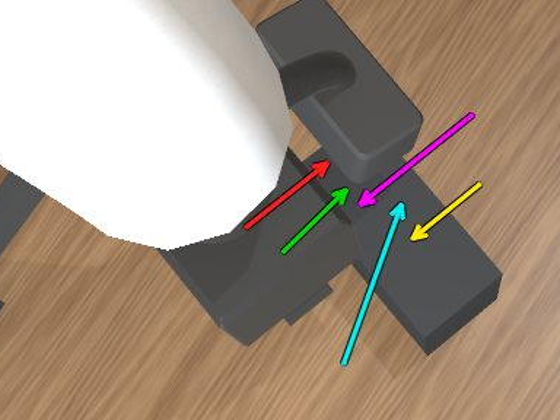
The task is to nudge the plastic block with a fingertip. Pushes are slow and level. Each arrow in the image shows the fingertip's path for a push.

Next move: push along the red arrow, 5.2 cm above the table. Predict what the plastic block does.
It slides, and turns clockwise by about 20° (seen from above).
